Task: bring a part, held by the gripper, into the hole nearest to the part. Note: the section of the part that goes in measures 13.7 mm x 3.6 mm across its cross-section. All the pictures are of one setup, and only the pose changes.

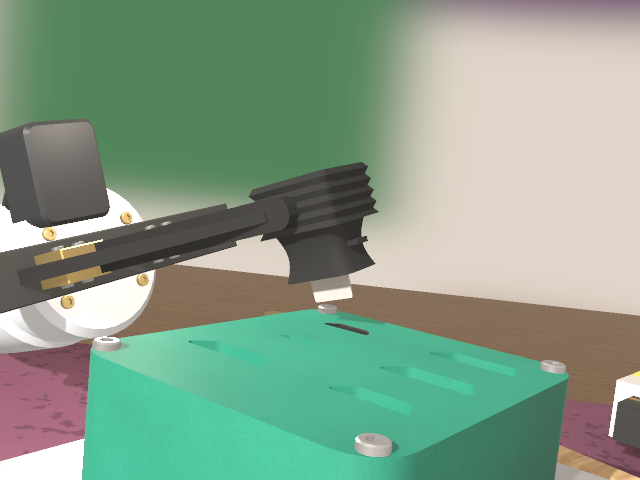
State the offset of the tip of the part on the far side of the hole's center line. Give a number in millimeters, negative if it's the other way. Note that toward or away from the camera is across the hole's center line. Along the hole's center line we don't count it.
-2.7
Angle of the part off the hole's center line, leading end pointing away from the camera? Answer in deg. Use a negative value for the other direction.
-2
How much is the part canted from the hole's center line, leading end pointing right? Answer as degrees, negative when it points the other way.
+20
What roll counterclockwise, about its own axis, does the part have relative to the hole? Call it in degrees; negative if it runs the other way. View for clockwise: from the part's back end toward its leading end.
0
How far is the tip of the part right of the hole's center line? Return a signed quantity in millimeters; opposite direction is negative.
-4.3

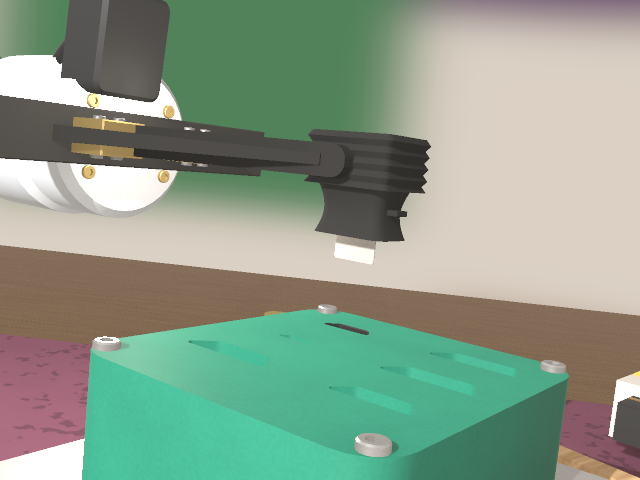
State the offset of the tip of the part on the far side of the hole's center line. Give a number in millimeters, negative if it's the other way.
0.0
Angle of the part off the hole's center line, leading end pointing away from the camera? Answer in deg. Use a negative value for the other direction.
0
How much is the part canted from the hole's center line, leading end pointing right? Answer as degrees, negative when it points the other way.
0
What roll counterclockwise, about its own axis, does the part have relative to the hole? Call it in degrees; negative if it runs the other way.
0
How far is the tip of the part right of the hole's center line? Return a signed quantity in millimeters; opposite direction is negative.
0.0

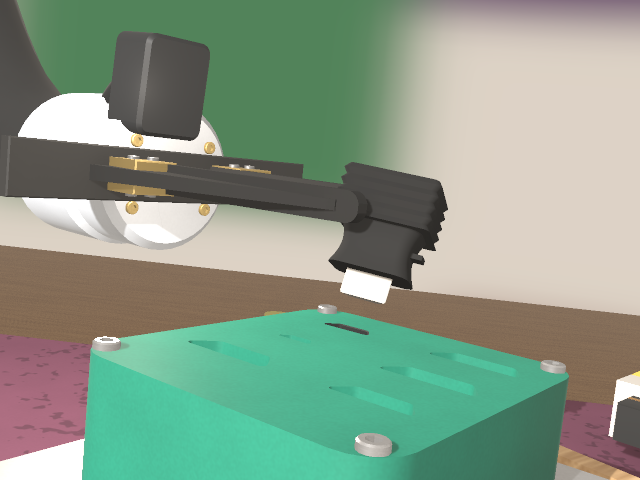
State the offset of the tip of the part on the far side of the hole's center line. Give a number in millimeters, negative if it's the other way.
-2.9
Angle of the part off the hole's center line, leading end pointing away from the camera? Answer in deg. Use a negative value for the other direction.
-19
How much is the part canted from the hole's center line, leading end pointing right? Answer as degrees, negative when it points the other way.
-11
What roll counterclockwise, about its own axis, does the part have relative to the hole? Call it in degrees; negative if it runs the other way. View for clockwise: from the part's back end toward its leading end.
+19
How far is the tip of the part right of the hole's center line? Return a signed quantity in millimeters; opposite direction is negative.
+3.1
